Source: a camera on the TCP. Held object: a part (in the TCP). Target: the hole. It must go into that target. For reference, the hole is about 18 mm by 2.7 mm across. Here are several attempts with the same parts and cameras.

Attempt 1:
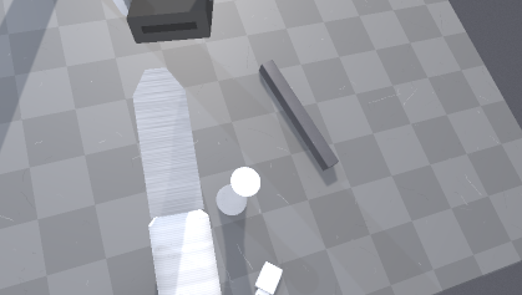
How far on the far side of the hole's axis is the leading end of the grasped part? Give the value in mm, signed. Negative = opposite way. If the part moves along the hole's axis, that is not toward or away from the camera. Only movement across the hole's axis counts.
7
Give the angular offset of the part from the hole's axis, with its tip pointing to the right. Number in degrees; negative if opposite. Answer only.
-19
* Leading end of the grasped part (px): (155, 68)
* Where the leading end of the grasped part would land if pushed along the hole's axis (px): (160, 42)
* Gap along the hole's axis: 13 mm

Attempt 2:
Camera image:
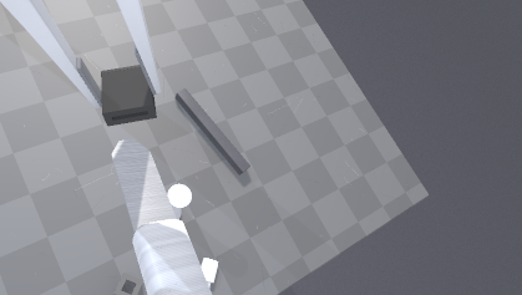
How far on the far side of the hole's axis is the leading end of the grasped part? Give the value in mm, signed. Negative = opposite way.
-16
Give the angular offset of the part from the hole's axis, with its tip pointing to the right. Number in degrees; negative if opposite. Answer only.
-11
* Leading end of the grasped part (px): (126, 140)
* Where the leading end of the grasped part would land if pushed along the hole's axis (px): (123, 93)
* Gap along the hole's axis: 28 mm

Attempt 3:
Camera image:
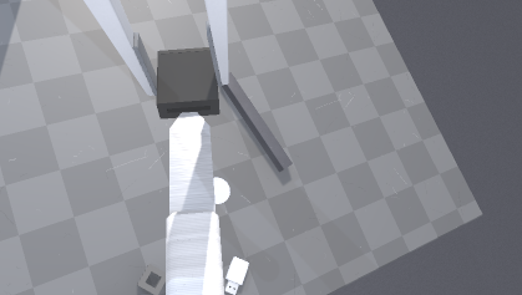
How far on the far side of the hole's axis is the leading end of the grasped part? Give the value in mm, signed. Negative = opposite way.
0
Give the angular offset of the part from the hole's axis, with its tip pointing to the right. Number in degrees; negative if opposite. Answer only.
0
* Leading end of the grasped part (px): (189, 112)
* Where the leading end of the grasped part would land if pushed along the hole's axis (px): (188, 109)
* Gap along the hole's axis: 2 mm

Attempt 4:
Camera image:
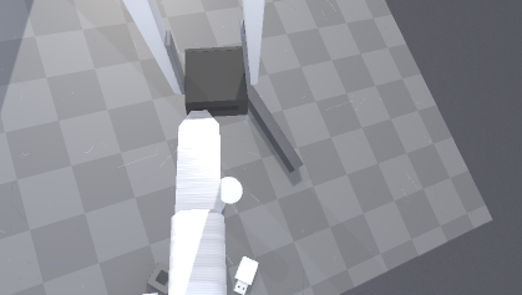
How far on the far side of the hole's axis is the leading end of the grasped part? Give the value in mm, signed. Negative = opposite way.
1
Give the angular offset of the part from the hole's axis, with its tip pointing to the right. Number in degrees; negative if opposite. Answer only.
2
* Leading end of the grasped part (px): (199, 110)
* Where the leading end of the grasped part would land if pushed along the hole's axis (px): (199, 110)
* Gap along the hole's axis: 0 mm

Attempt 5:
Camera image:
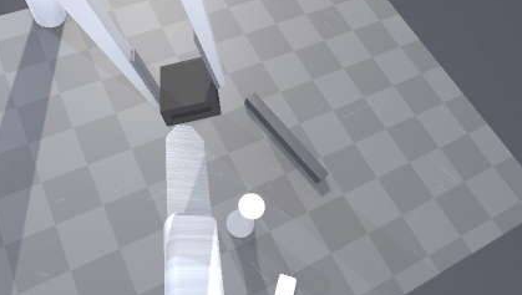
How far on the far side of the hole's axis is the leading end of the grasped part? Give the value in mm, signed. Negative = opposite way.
1
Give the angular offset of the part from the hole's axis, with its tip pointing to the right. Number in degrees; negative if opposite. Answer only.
0
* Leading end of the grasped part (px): (184, 125)
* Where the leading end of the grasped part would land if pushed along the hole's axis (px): (183, 114)
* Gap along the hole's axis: 7 mm

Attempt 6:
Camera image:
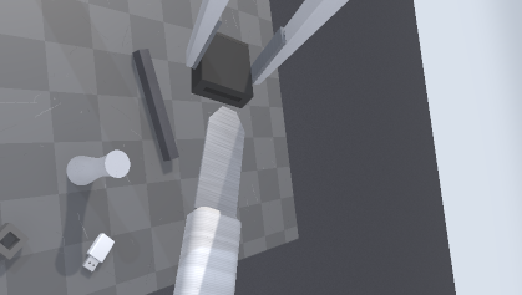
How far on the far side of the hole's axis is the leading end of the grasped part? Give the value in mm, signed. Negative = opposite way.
-4
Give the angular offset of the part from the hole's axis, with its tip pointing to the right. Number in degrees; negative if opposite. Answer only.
9
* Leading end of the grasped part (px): (229, 109)
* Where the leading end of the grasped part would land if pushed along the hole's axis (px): (227, 88)
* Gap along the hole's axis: 10 mm

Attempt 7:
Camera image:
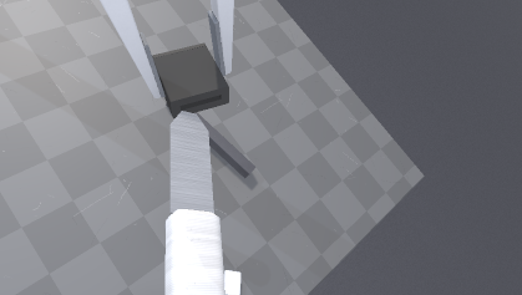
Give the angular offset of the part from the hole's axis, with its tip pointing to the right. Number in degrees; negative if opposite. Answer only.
17
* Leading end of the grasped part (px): (189, 112)
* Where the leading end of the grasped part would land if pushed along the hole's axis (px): (187, 108)
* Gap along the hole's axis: 3 mm

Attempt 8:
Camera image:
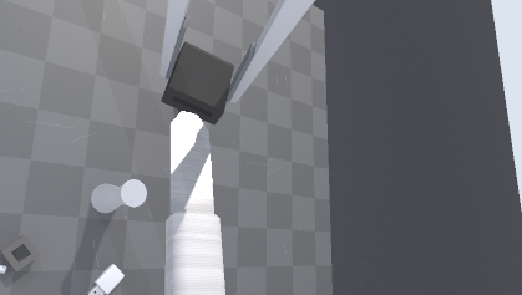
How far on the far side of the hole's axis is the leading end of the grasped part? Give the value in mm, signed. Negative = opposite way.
0
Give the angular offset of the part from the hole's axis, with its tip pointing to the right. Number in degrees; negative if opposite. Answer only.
-14
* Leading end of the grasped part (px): (189, 112)
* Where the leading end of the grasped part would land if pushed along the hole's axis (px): (191, 106)
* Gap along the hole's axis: 4 mm
